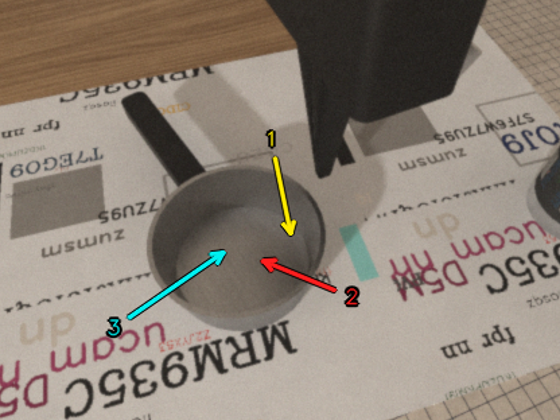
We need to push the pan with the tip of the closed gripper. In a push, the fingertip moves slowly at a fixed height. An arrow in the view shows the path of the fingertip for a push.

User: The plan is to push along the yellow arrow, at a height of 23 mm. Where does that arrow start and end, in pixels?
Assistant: From (275, 158) to (290, 233)

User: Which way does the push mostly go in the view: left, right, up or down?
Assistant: down

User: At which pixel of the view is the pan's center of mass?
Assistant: (233, 243)

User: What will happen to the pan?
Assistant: It slides, and turns clockwise by about 35° (seen from above).
